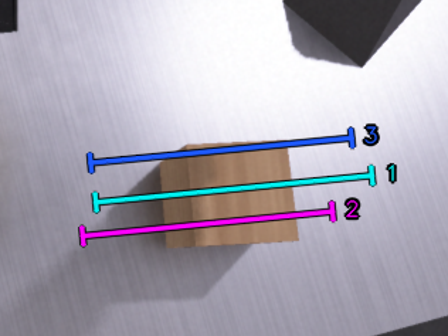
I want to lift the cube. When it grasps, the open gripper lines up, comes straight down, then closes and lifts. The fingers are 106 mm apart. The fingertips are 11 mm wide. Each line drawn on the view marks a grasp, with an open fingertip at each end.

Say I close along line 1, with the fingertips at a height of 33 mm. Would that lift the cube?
Yes.
